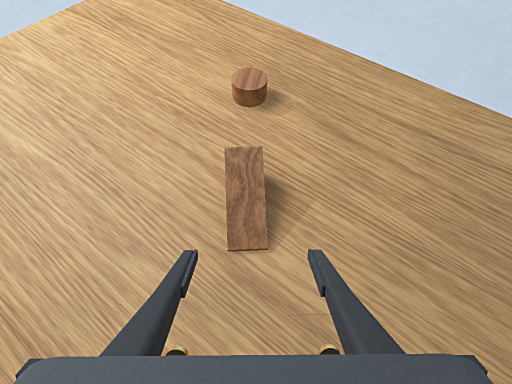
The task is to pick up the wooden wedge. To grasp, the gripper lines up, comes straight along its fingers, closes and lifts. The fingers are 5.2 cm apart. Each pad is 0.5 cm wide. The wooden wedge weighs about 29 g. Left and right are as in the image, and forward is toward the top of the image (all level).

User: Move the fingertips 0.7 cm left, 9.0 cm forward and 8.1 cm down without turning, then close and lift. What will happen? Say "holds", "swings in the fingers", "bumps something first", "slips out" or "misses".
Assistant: holds
